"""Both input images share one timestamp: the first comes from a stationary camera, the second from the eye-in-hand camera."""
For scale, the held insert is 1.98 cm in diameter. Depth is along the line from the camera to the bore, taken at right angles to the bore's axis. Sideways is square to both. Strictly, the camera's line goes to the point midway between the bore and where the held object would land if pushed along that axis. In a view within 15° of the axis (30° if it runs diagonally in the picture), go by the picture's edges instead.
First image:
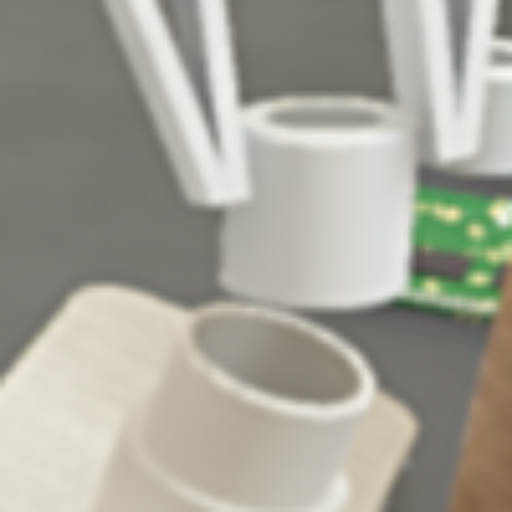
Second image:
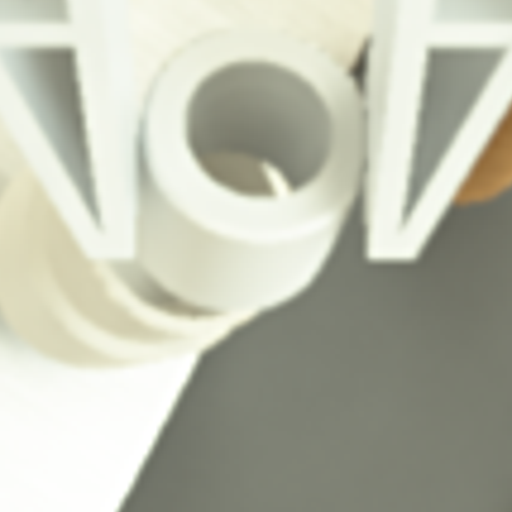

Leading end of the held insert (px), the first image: [312, 282]

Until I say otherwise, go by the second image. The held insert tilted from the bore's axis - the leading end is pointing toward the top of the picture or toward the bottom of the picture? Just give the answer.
Down
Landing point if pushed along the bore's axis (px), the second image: [191, 228]
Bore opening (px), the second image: [191, 220]
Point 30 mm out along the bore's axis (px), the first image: [379, 118]
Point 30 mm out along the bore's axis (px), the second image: [318, 167]
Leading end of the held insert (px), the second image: [229, 213]
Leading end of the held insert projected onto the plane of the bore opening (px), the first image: [278, 361]
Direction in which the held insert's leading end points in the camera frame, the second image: [-0.15, 0.25, 0.96]
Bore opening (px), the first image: [277, 357]

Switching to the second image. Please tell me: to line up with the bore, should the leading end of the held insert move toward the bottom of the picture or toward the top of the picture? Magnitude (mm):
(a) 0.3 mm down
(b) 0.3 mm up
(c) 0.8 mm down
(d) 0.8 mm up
d

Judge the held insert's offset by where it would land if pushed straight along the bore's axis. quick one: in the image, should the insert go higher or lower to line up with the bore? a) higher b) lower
a
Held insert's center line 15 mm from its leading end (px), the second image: [252, 145]

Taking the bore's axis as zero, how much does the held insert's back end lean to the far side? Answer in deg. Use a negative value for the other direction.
-7.3
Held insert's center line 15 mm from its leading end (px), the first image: [322, 148]

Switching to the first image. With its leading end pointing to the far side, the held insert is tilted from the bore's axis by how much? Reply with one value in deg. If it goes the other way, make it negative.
-6.8

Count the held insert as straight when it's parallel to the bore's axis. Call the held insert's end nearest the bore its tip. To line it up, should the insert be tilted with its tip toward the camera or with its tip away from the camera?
Tilt it 6.8° with its tip away from the camera.

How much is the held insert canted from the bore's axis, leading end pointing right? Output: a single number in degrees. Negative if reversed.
18.3
